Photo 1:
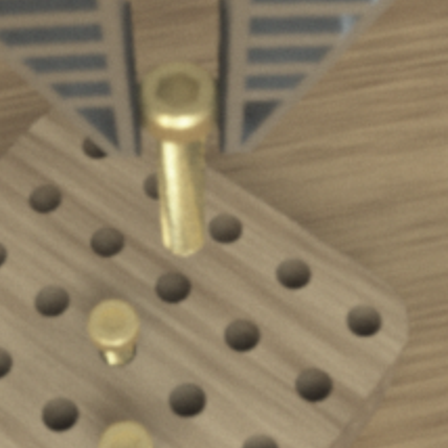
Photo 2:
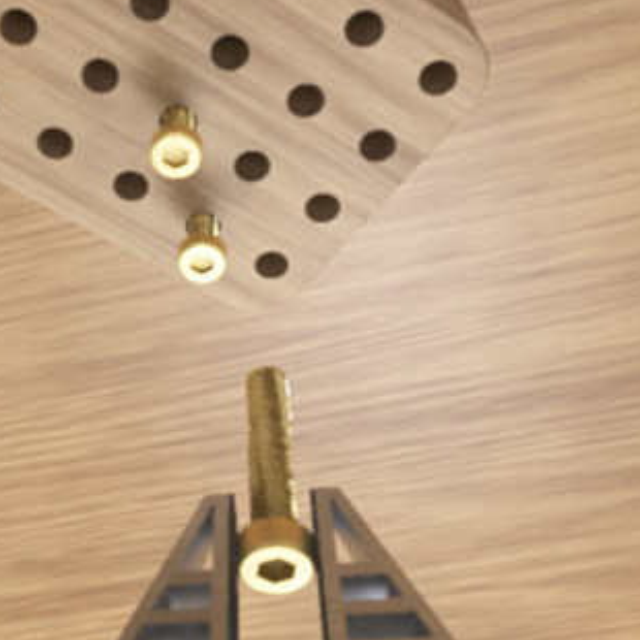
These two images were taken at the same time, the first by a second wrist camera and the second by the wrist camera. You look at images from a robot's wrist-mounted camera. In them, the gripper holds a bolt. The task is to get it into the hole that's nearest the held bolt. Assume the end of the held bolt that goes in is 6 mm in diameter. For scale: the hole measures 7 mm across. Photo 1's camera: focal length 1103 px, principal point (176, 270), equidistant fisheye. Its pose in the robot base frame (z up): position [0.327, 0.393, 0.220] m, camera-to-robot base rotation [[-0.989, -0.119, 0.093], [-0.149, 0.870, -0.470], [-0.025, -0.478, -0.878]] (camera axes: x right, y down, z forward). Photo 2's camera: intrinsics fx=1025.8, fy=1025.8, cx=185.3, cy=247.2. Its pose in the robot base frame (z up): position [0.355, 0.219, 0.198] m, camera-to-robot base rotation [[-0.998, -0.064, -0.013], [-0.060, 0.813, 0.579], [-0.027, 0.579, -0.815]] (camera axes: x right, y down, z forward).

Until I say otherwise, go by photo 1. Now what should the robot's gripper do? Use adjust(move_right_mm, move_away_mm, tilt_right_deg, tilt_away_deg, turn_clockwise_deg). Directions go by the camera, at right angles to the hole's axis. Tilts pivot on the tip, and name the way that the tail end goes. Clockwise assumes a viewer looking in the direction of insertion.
adjust(-0.5, -0.1, 0, 0, 0)
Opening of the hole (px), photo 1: (187, 400)
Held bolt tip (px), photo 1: (183, 237)
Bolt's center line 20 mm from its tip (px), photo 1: (180, 153)
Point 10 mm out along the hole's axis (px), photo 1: (186, 379)
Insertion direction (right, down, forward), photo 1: [0.03, 0.48, 0.88]
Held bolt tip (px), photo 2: (266, 379)
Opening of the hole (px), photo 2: (252, 166)
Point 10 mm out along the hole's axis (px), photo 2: (253, 194)
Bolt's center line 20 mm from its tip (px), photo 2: (272, 488)
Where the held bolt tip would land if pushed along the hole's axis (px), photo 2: (254, 165)
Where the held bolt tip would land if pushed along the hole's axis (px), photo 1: (190, 399)
